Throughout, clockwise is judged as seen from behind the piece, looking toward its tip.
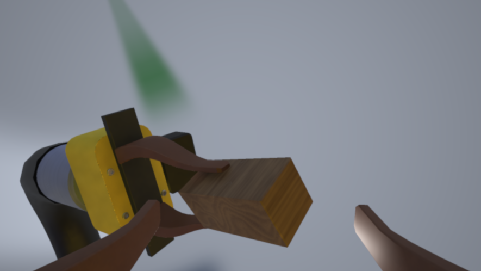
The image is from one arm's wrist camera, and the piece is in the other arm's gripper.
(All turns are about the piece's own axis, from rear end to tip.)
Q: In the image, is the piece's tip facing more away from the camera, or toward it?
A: Toward

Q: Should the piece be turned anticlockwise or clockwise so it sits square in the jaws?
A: Anticlockwise
